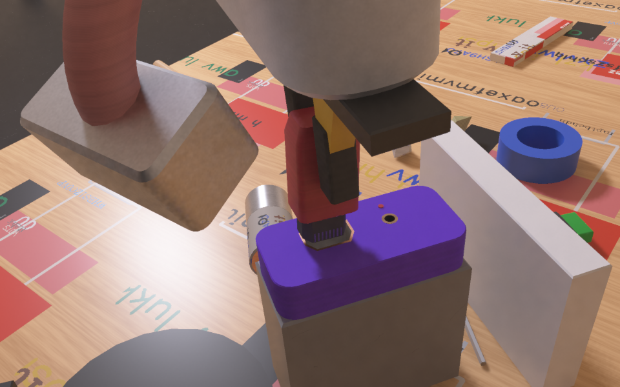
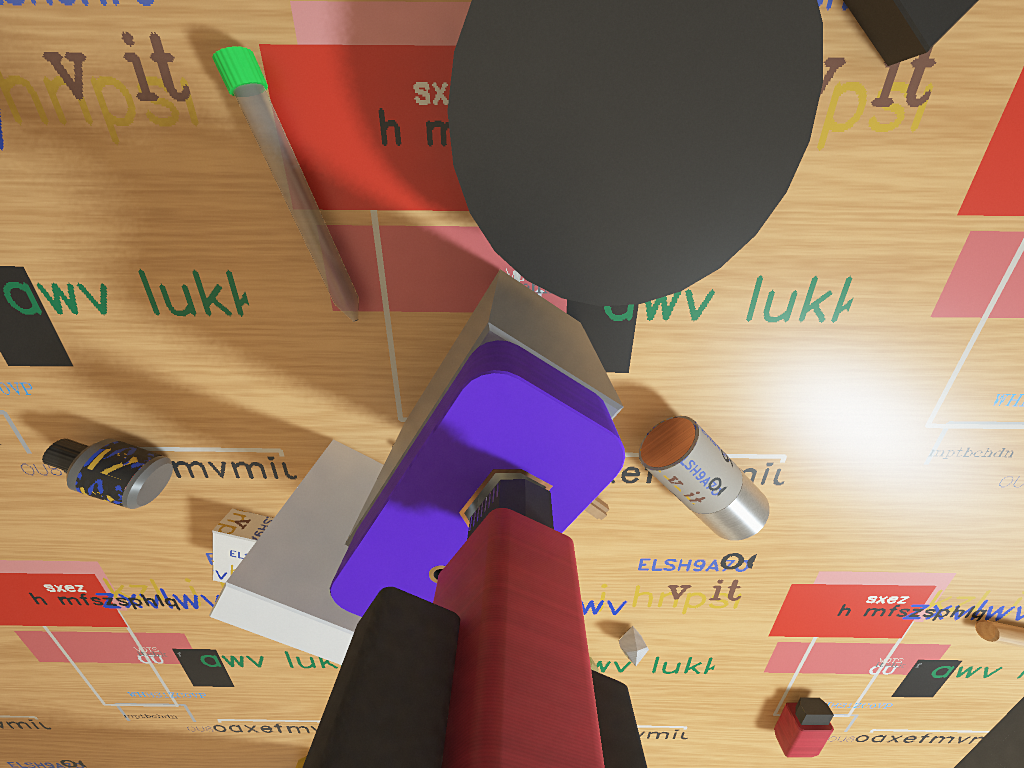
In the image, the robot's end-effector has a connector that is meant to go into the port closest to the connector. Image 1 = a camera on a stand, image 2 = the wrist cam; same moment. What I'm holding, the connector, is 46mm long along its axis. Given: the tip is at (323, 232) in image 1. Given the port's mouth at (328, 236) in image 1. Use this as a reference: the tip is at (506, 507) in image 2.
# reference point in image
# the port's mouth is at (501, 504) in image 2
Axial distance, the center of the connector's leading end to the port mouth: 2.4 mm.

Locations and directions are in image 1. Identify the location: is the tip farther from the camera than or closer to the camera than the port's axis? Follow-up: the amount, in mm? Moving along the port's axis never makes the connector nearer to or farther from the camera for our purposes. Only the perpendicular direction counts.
0.4 mm closer
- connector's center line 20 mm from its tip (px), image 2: (501, 611)
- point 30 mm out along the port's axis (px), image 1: (323, 166)

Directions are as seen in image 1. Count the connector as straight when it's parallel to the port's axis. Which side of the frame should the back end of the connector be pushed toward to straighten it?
Left

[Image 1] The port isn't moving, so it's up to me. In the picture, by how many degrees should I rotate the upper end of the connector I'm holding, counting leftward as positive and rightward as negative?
3°
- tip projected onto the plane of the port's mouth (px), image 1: (323, 237)
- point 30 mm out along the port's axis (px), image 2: (492, 668)

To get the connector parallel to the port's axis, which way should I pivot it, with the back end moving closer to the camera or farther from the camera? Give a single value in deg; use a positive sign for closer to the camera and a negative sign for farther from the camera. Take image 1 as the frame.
2

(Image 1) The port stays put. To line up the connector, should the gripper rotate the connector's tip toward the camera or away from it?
Rotate the tip 2° away from the camera.
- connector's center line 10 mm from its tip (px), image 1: (323, 209)
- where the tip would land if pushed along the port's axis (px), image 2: (506, 498)

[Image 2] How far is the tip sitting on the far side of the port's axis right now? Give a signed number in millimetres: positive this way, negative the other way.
-1.5

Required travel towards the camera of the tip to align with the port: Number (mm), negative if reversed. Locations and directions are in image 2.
-1.5
